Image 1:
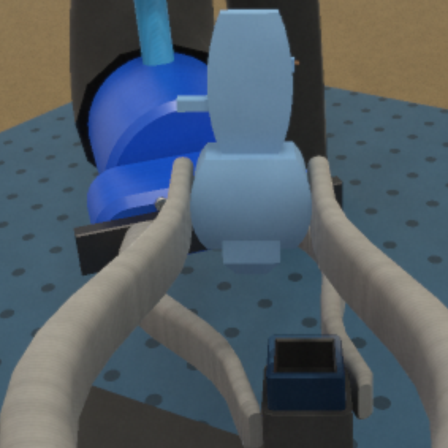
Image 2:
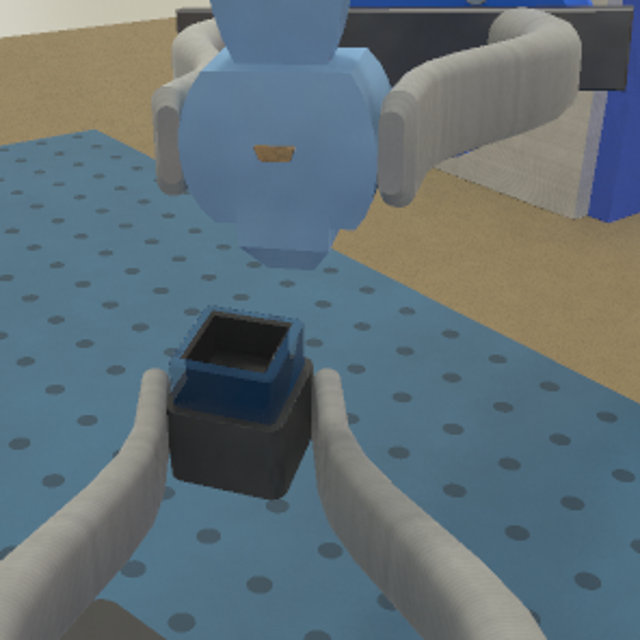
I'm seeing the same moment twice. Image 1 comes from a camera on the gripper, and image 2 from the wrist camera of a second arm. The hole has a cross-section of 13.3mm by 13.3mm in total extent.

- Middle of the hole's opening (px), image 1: [304, 354]
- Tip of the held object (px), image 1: [251, 267]
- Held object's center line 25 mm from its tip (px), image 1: [250, 169]
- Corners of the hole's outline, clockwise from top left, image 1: [277, 339], [332, 339], [334, 371], [276, 371]
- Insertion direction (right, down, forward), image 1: [0.06, 0.96, 0.26]
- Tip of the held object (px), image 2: [296, 258]
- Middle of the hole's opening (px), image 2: [237, 340]
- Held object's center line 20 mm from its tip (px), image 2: [288, 128]
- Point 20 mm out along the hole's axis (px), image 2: [231, 234]
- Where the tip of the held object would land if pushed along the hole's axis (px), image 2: [298, 369]
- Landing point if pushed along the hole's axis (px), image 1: [255, 343]
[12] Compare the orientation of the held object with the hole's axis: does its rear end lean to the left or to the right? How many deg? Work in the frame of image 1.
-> 3° right
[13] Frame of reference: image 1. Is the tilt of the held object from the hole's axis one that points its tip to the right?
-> No
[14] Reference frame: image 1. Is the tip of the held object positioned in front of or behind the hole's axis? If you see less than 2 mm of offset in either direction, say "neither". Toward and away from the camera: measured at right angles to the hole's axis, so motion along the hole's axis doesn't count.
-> Behind
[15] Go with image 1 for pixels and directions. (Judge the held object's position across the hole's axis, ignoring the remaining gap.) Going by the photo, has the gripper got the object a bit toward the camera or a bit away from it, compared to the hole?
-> A bit away from the camera, 5.4 mm.
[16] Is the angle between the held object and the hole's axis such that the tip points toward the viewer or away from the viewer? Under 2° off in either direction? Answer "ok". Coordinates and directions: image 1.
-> Away
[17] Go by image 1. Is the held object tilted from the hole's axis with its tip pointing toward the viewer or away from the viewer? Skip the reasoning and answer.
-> Away
